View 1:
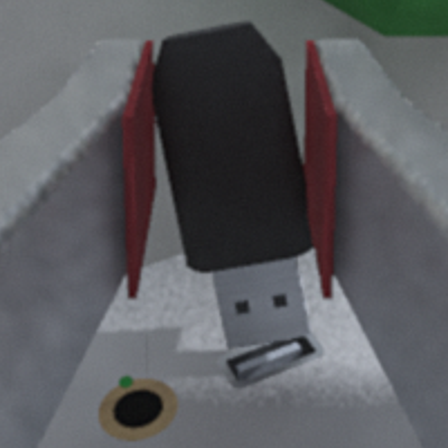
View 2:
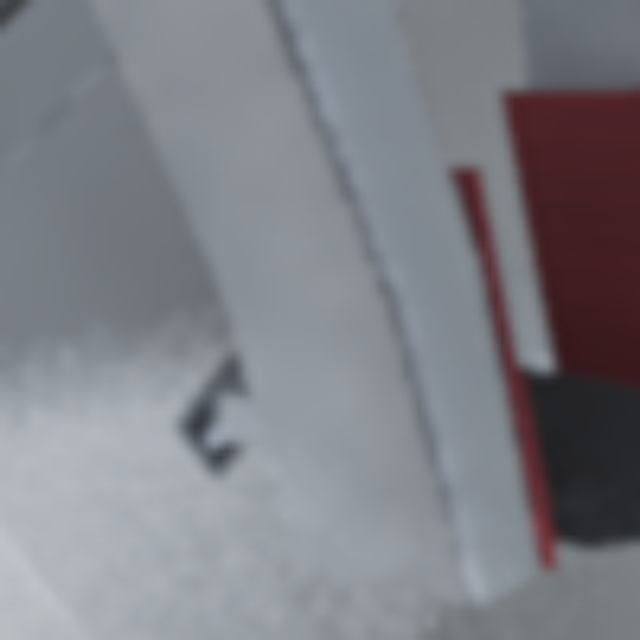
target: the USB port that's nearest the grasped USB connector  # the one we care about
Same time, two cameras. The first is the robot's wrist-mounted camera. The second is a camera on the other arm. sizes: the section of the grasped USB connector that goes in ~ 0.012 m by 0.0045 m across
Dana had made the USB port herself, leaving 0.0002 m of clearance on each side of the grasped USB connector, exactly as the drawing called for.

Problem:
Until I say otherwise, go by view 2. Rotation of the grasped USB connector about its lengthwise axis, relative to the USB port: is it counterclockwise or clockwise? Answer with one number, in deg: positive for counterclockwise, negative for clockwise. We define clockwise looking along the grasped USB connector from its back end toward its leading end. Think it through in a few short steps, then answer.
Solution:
Across its leading end, its midline runs from [263, 370] to [267, 420]
Matched to the USB port, that would run from [256, 375] to [274, 414]
So it's rolled about 24° clockwise
Answer: -24
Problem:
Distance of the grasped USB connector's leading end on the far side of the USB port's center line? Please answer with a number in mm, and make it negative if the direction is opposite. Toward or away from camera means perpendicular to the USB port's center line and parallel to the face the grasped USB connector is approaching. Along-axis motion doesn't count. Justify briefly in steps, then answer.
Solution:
View 2: leading end at [265, 395], USB port at [240, 400]
View 1: leading end at [269, 336], USB port at [271, 356]
Let g be the gap along the axis, d the offset away from view 2's camera, and s the offset downward in view 2
s ≈ 0.0 mm
In view 2 it looks 2.2 mm out along the axis: 0.62 g + 0.79 d = 2.2
In view 1 it looks 0.0 mm across the axis (right is positive): -0.98 d + 0.19 s = 0.0
Solving: g = 3.5 mm, d = 0.0 mm
Answer: 0.0
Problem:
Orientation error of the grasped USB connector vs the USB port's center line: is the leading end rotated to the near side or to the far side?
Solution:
Near side
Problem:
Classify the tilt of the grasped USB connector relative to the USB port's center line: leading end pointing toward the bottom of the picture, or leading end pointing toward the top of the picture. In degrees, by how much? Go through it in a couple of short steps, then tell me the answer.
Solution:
Leading end at [265, 395]
30 mm back along its center line: [550, 453]
If it were straight, that would be at [500, 351]
The difference has a component of 110.4 px toward the bottom of the picture
At about 12.69 px/mm, that's 110.4 / 12.69 = 8.7 mm
Its back end leans asin(8.7 / 30) = 17° that way, so its leading end points toward the top of the picture
Answer: 17 degrees up
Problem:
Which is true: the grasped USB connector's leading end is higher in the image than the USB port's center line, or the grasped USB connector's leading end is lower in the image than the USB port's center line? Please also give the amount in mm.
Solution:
0.0 mm
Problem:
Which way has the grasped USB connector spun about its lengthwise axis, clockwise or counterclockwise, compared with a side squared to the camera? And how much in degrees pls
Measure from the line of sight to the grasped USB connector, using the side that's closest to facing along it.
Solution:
25 degrees counterclockwise
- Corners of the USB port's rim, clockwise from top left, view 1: [224, 360], [301, 330], [317, 352], [238, 383]
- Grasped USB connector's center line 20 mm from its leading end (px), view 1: [241, 200]
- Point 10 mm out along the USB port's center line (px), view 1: [265, 300]
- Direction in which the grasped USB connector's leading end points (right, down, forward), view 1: [0.20, 0.98, 0.08]
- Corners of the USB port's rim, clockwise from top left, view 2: [263, 332], [295, 374], [216, 468], [183, 425]
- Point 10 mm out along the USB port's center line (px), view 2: [312, 386]
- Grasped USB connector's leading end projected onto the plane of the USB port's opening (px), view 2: [240, 400]
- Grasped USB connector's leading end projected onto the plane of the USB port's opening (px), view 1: [271, 356]
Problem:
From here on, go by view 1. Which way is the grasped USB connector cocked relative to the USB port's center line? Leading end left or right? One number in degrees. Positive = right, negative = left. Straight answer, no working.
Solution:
6
